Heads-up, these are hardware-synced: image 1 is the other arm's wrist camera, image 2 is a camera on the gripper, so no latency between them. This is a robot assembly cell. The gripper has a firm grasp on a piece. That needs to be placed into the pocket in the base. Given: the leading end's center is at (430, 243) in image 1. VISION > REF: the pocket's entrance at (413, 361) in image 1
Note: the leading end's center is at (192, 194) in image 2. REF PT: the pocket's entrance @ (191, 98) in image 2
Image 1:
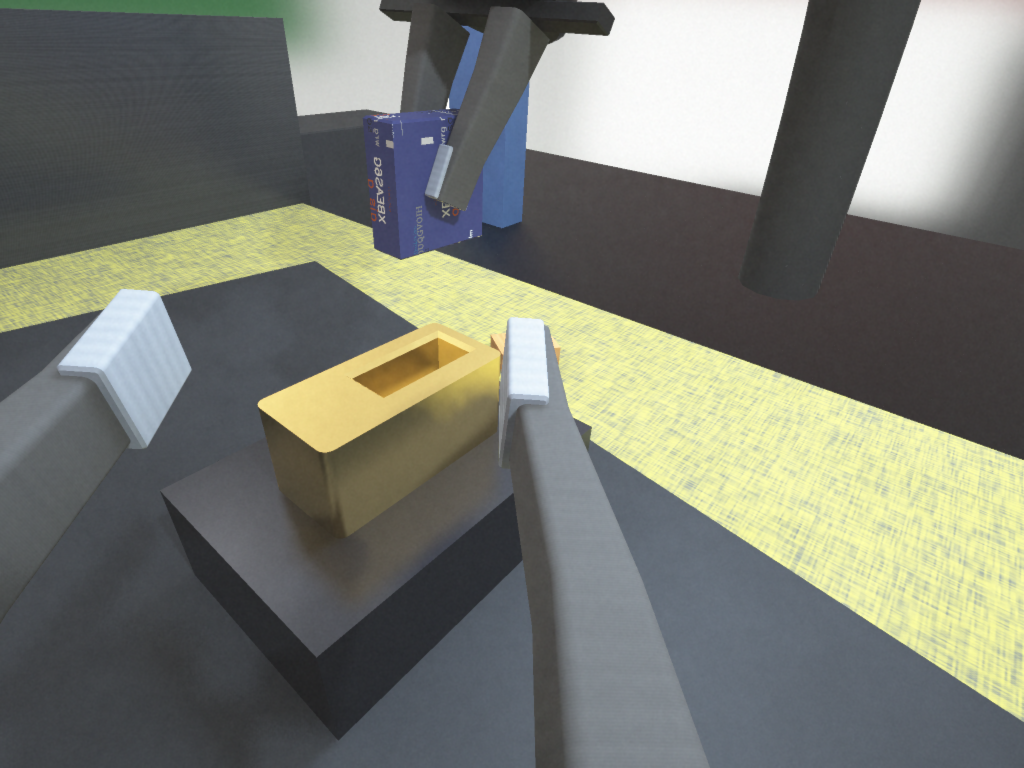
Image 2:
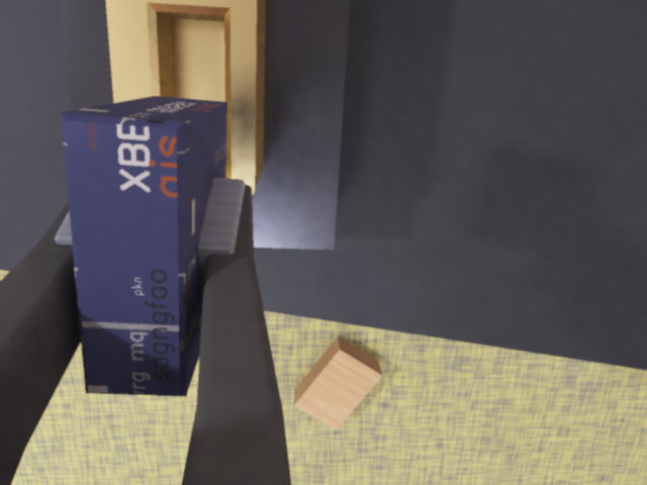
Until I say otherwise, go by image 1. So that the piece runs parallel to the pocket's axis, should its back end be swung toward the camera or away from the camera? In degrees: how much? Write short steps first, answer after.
If it were straight, the piece would be seen about 71° from end-on
It's seen about 71° from end-on
Its back end leans 71 - 71 = 0°
=> 0 degrees
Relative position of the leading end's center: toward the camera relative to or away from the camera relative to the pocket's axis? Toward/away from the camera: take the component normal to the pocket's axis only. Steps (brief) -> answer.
Leading end at (430, 243), pocket at (413, 361)
Gap along the axis ≈ 43.2 mm
Pushed straight in, it lands at (433, 337)
Its miss has a component of 22.4 px away from the camera
Scale that way ≈ 1.17 px/mm
Offset = 22.4 / 1.17 = 19.1 mm
=> away
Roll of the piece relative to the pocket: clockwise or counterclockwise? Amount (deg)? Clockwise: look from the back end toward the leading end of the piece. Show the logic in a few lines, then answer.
Across its leading end, its midline runs from (389, 255) to (467, 232)
Matched to the pocket, that would run from (390, 255) to (466, 232)
So it's rolled about 2° clockwise
=> clockwise, 2 degrees
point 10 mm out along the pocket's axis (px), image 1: (412, 339)
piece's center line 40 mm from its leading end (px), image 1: (427, 135)
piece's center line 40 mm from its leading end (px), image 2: (142, 255)
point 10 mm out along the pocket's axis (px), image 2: (184, 99)
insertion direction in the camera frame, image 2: [-0.05, -0.32, 0.95]
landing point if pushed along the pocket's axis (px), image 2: (219, 163)
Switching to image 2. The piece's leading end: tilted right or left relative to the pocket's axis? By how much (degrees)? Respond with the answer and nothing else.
0 degrees
